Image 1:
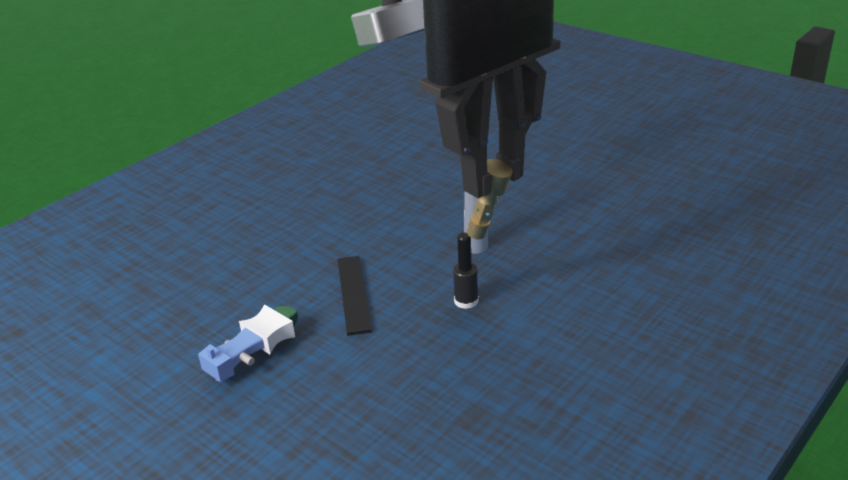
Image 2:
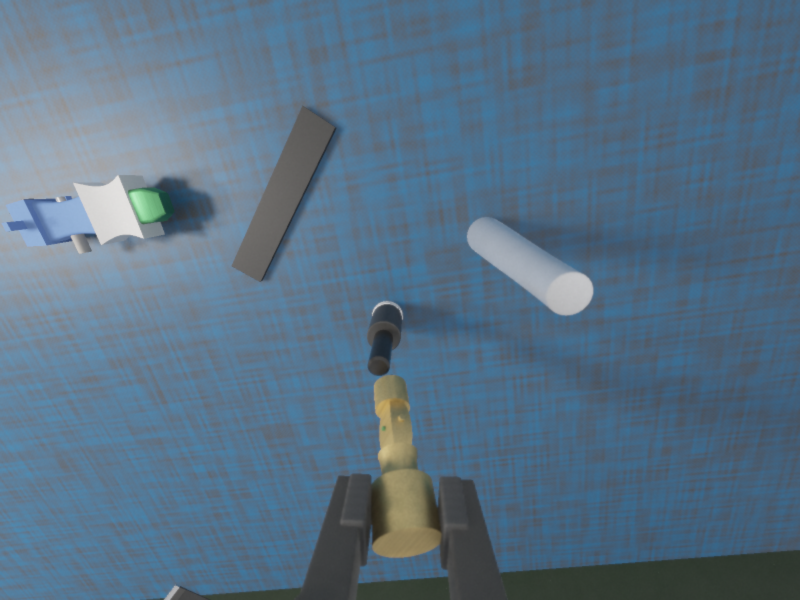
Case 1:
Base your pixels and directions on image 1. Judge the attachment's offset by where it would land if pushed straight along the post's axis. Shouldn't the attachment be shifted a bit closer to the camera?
No

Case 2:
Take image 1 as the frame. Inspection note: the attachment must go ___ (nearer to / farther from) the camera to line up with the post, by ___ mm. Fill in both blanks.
Farther from, 1.9 mm

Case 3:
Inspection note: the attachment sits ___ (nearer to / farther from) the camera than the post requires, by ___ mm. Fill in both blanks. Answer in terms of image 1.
Nearer to, 1.9 mm

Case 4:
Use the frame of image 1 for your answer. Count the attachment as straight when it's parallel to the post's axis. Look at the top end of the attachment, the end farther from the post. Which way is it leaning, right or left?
Right

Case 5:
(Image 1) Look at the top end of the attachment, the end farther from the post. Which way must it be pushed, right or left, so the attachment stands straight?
Left

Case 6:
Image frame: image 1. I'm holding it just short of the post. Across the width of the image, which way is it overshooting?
To the right.

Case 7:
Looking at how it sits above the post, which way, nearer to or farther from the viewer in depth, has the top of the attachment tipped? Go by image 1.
Toward the viewer

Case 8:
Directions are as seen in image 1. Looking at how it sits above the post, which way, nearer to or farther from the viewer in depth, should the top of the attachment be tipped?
Away from the viewer
